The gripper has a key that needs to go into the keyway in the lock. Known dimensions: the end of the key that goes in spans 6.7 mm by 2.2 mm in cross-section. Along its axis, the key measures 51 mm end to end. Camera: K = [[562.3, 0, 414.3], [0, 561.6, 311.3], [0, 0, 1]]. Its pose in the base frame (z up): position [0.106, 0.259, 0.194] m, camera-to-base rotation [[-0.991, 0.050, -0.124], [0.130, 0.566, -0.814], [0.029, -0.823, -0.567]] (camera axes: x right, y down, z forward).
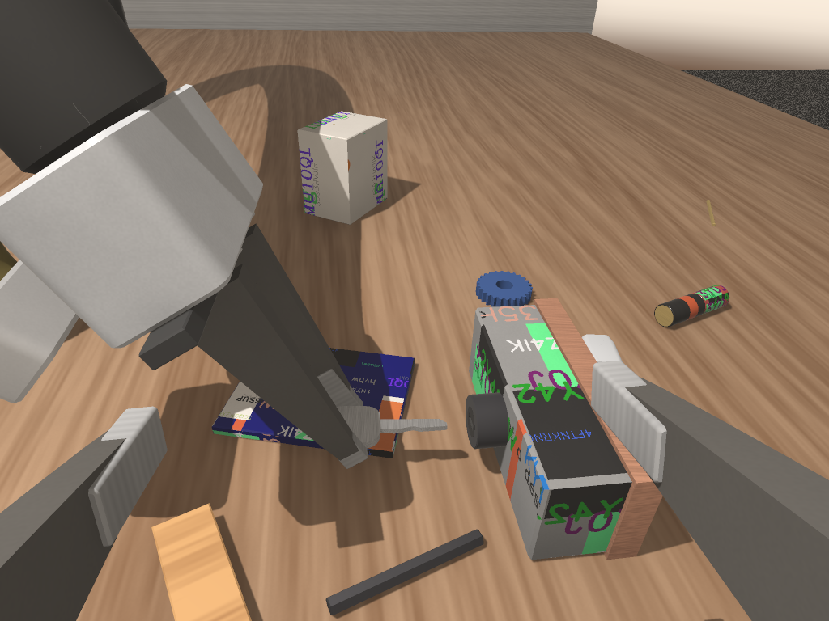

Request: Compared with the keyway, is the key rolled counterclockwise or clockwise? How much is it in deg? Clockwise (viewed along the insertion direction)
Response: Unclear from this view: probably between 16 degrees clockwise and 12 degrees counterclockwise. I'd look again from closer, or from another side.

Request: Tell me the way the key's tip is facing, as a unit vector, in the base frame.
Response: [-1.00, 0.10, 0.00]

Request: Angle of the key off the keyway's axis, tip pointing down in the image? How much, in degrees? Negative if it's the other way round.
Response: 4

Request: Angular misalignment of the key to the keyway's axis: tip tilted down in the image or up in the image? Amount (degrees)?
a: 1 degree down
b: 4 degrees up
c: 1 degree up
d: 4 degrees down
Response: d

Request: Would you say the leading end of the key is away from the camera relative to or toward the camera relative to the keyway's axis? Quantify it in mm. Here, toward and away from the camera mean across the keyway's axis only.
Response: away, 1.0 mm

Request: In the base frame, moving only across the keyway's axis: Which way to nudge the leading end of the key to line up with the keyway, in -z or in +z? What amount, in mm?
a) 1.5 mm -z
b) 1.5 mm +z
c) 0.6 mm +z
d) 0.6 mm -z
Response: b

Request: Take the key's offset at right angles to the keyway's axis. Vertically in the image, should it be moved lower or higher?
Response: Higher

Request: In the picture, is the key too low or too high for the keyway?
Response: It's too low in the picture.

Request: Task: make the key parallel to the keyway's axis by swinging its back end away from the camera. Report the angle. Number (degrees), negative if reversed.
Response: -4

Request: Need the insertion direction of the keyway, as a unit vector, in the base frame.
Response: [-1.00, 0.00, 0.00]
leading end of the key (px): (446, 426)
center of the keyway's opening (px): (471, 421)
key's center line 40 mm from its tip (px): (349, 426)
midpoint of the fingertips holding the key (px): (355, 433)
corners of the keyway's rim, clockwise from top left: (469, 412), (473, 425), (472, 430), (468, 417)
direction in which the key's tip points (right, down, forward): [1.00, 0.00, 0.04]
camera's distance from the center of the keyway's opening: 23.9 cm
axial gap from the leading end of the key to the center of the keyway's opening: 10.1 mm
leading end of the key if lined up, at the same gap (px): (447, 423)
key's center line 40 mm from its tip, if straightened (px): (349, 433)
